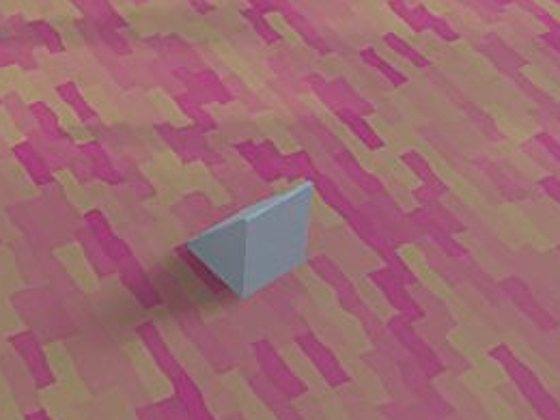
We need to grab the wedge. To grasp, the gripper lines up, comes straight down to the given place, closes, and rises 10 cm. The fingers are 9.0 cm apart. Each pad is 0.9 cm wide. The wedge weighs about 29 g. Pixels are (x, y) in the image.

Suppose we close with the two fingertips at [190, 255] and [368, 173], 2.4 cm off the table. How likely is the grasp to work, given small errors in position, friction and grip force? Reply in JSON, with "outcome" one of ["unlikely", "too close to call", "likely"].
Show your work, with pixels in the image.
Way in: clear.
The fingers overlap it by 1.7 cm from their tips.
Width at the pads: 3.4 cm
Once gripped, the pads press on it head-on.
Weight: about 29 g
Center of mass: [255, 235], 0.2 cm horizontally from the middle of where it's gripped
The pads can hold that.
Answer: {"outcome": "likely"}
